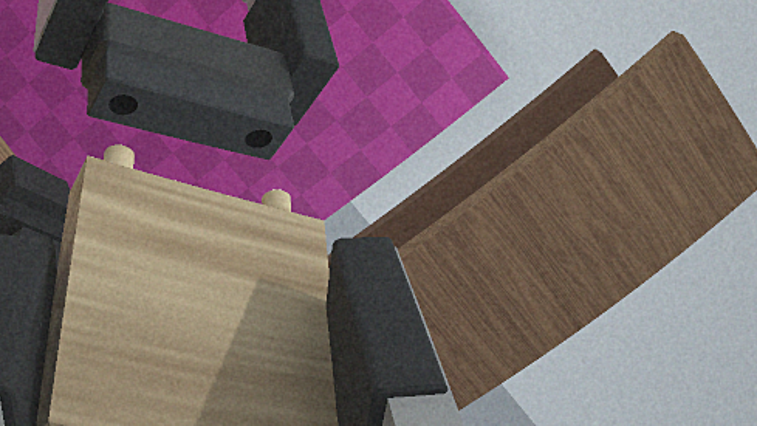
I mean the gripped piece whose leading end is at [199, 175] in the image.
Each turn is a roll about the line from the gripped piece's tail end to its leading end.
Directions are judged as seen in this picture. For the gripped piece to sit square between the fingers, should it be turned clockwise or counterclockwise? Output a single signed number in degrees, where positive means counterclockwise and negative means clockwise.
22
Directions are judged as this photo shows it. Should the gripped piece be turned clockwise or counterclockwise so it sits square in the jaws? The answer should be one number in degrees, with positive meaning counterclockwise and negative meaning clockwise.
22
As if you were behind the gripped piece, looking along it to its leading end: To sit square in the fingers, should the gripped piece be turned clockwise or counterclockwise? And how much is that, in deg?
22° counterclockwise
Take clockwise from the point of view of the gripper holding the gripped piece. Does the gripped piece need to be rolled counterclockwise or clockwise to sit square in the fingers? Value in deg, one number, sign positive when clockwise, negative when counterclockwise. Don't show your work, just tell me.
-22
